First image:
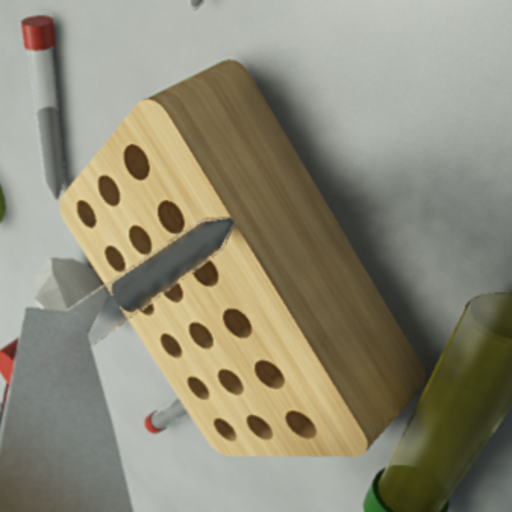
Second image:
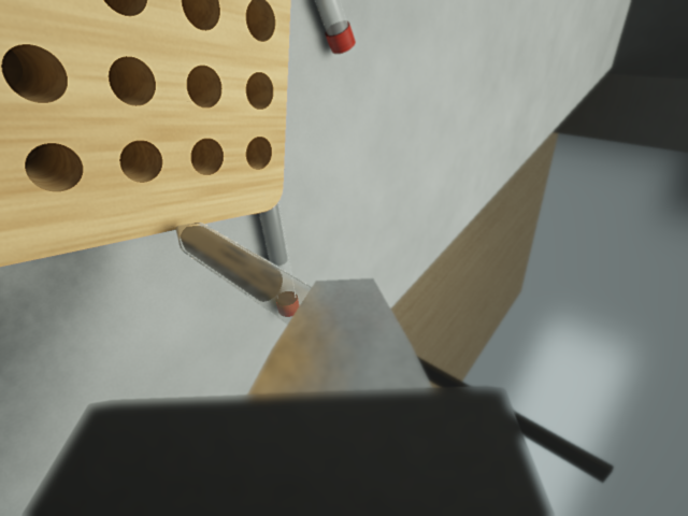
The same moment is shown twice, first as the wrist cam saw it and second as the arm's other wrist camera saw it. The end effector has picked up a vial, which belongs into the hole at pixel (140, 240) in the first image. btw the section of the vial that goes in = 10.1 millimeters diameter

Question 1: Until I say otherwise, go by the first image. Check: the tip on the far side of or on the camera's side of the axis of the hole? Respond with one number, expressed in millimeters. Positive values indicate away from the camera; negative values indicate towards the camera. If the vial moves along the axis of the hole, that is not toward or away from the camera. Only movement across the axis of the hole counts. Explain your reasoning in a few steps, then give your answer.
The first image: tip at [231, 220], hole at [140, 240]
The second image: tip at [179, 228], hole at [204, 87]
Let g be the gap along the axis, d the offset away from the first image's camera, and s the offset downward in the first image
s ≈ 10.2 mm
In the first image it looks -23.5 mm out along the axis: 0.81 g + 0.59 d - 0.02 s = -23.5
In the second image it looks 40.7 mm across the axis (down is positive): -1.0 d + 0.07 s = 40.7
Solving: g = 0.4 mm, d = -40.0 mm
Final answer: -40.0
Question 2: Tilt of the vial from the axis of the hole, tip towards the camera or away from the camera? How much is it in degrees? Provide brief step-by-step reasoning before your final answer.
If it were straight, the vial would be seen about 46° from end-on
It's seen about 44° from end-on
Its tail end leans 46 - 44 = 2° towards the camera, so its tip points away from the camera
Final answer: Away, 2°
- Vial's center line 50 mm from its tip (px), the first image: [100, 313]
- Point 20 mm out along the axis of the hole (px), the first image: [96, 268]
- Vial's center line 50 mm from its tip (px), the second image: [290, 299]
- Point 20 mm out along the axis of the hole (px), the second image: [249, 94]
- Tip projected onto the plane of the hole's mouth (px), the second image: [179, 228]
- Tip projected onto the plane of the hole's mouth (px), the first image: [232, 220]
